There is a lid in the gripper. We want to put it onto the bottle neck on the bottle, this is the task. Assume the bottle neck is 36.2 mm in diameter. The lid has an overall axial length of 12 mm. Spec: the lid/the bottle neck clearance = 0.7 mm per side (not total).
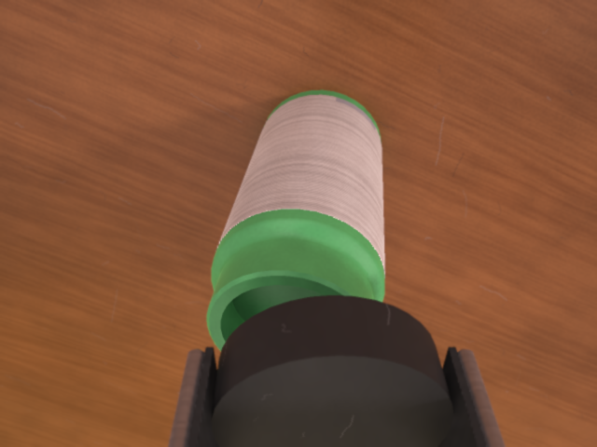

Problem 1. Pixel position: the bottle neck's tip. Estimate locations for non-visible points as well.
(288, 335)

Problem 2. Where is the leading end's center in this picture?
(327, 367)

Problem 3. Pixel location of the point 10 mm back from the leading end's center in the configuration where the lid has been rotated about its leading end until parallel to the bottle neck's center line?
(323, 414)

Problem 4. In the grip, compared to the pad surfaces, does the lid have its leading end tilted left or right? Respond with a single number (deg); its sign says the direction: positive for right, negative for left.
-1

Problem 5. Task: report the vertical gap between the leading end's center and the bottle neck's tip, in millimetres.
9.8 mm

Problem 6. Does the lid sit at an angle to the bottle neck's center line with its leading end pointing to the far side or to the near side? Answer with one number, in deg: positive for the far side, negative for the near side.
-1

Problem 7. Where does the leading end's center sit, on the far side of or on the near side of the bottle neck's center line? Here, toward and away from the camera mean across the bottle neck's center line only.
near side

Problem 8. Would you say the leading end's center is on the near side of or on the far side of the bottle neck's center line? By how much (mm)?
near side, 3.8 mm

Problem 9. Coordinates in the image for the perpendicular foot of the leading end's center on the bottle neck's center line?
(281, 373)

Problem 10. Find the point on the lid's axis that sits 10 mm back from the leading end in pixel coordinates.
(331, 415)

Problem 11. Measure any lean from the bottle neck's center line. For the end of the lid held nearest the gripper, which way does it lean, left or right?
right

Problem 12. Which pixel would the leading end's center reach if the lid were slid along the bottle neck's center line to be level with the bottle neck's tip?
(330, 329)

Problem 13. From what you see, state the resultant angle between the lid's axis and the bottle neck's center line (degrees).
8 degrees
